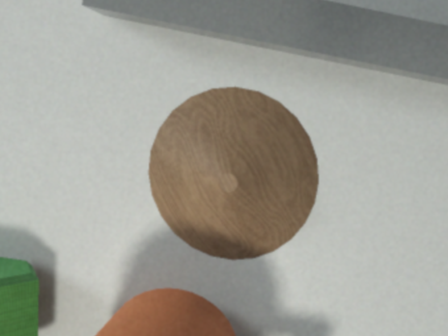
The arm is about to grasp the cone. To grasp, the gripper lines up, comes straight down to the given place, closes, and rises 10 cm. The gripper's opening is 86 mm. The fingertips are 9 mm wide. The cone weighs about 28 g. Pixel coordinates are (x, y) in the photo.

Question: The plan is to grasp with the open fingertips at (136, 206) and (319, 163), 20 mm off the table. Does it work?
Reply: No.
